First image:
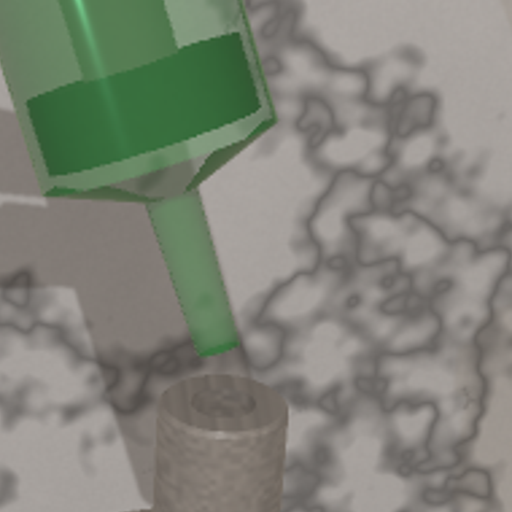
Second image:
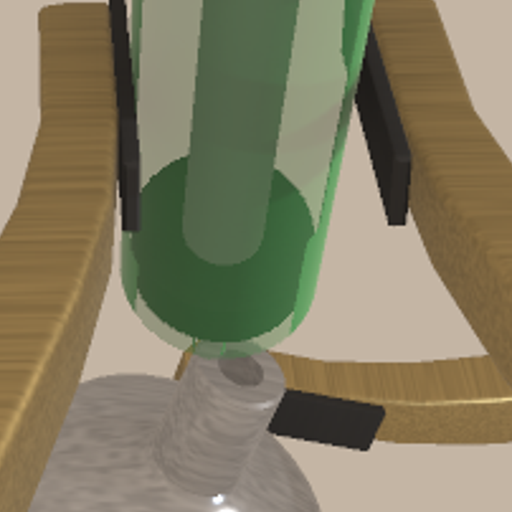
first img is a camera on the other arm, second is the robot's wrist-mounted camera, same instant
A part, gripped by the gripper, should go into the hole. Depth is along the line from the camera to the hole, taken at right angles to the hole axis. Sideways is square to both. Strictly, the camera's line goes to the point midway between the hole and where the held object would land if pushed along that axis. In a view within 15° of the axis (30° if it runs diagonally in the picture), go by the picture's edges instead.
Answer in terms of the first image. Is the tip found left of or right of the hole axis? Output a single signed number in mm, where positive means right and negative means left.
-0.6
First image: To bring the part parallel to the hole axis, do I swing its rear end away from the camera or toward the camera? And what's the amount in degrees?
16° toward
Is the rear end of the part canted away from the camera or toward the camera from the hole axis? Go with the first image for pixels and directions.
away
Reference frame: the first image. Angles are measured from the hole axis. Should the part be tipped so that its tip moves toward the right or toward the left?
Its tip should move toward the left.
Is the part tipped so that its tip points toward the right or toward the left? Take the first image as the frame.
Its tip points toward the right.
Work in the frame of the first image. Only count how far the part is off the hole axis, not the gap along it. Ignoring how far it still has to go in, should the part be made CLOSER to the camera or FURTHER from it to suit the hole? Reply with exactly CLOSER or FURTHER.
CLOSER
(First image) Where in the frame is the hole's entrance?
(223, 402)
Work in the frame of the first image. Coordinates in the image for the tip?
(218, 349)
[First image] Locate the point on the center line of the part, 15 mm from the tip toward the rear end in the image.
(163, 170)
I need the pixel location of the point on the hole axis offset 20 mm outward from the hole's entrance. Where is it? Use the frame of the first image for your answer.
(238, 163)
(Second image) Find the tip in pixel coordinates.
(208, 343)
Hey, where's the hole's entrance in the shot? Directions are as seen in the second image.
(240, 368)
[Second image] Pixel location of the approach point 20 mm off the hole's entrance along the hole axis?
(309, 229)
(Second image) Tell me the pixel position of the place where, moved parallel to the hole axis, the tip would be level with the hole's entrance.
(201, 359)
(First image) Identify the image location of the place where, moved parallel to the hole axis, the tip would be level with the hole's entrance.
(217, 376)
